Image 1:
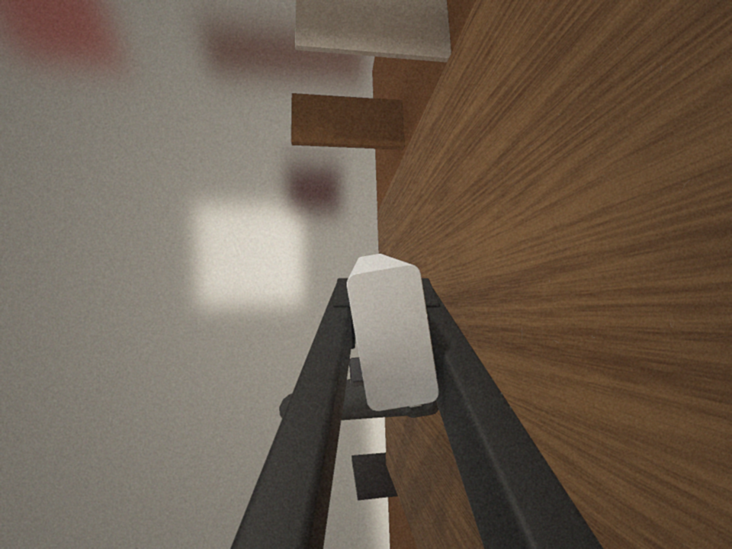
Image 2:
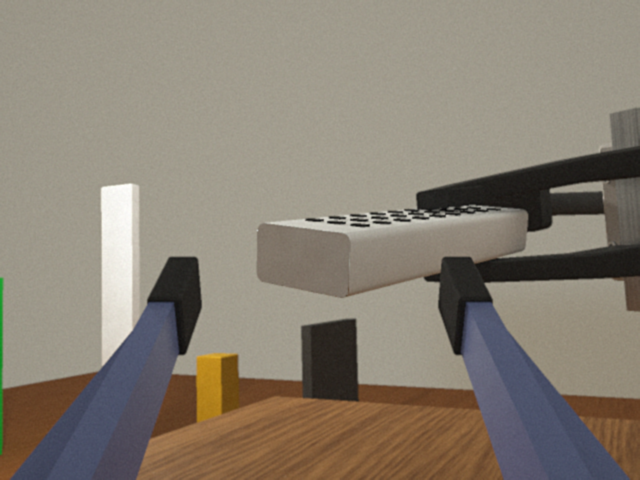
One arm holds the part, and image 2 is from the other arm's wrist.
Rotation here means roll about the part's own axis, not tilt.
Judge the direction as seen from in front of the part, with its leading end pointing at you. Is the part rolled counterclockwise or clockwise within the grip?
clockwise
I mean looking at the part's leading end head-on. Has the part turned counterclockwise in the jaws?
no
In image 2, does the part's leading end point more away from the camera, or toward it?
toward
